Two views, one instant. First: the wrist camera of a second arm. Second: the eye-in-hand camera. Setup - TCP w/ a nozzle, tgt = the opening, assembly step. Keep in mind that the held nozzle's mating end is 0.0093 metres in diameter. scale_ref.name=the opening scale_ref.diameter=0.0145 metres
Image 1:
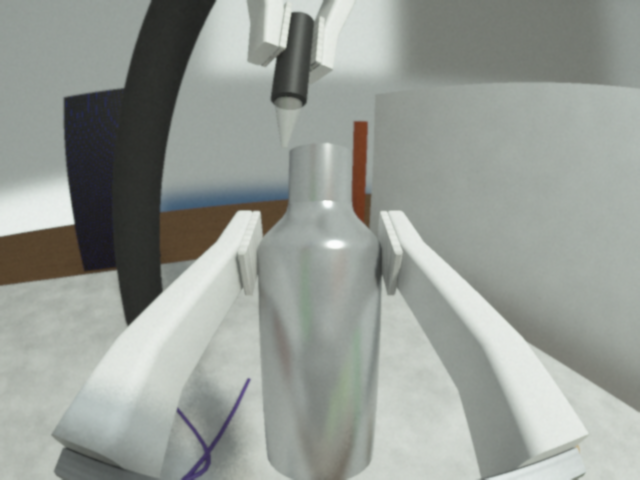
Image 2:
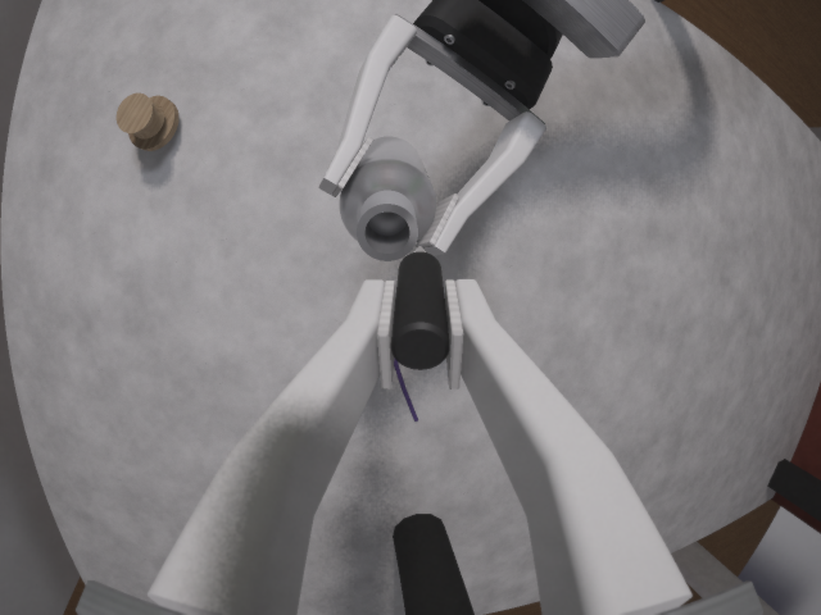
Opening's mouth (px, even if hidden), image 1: (319, 153)
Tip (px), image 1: (283, 147)
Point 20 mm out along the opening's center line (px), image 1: (319, 98)
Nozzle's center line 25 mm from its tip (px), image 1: (290, 81)
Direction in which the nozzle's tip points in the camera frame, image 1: [-0.06, 1.00, -0.06]
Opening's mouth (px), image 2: (387, 233)
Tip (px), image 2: (419, 248)
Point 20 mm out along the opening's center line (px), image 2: (387, 258)
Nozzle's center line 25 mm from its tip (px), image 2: (420, 283)
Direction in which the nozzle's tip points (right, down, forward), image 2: [0.02, -0.51, 0.86]
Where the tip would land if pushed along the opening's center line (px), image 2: (419, 247)
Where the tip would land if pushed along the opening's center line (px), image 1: (283, 152)
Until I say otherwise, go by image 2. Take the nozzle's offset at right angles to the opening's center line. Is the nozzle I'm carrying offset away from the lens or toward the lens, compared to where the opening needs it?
It's offset away from the lens.
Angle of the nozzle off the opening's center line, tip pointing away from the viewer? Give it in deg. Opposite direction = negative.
1
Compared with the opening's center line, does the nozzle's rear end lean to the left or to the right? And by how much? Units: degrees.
4 degrees left
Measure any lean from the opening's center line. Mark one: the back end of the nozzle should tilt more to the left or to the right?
right
